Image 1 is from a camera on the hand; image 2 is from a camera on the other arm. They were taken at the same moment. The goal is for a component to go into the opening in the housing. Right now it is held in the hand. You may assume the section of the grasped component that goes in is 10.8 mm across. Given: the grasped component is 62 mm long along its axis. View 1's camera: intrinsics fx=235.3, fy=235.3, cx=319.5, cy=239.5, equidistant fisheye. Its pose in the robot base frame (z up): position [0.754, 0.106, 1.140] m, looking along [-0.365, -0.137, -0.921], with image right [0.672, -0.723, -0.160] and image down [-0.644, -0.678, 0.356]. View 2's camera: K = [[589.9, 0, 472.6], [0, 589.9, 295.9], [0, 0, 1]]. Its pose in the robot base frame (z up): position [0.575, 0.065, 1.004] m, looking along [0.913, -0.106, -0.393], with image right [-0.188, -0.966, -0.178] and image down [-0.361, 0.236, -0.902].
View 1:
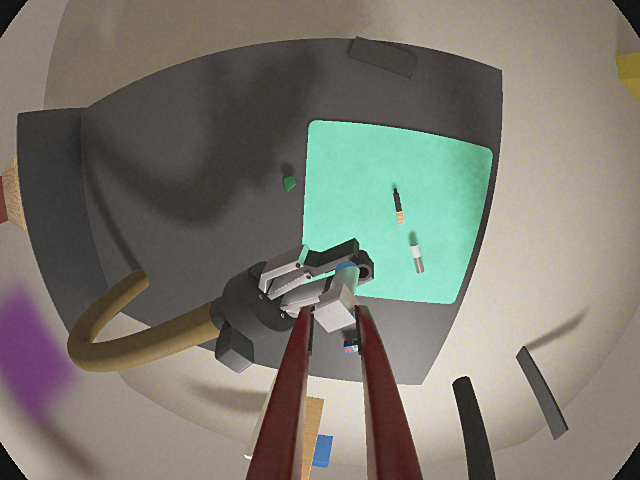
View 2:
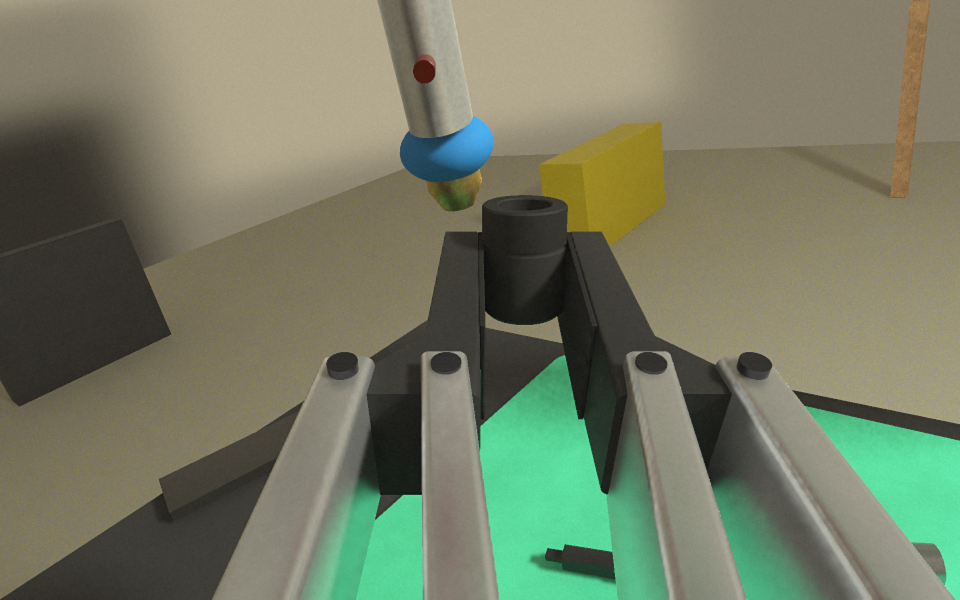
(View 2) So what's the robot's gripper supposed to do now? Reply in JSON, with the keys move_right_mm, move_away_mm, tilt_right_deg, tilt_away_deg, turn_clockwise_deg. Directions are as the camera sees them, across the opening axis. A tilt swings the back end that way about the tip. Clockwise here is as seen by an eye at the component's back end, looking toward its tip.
{"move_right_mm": 13.3, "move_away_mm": 4.0, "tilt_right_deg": 10, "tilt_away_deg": 8, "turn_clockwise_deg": 0}
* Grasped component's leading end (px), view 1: x=349, y=264
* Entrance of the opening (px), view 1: x=361, y=272
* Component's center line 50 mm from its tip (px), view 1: x=337, y=304
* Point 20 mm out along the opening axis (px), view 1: x=364, y=288
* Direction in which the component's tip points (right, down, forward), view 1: [0.25, -0.39, 0.89]
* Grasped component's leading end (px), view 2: x=459, y=204
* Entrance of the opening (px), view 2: x=524, y=203
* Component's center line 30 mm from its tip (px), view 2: x=424, y=46
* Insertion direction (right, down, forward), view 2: [0.02, 0.93, 0.37]
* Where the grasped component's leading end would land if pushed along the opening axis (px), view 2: x=459, y=208
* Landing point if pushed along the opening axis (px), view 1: x=349, y=263

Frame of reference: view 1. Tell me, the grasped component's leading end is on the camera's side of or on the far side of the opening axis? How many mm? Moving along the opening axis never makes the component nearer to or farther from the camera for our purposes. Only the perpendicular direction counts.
Camera's side, 11 mm

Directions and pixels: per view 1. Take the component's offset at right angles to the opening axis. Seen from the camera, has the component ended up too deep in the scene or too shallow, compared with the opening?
Too shallow

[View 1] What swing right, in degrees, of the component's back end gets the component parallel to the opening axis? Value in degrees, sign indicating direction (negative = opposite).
11

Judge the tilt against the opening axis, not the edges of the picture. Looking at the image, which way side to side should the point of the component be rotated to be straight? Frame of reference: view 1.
Left
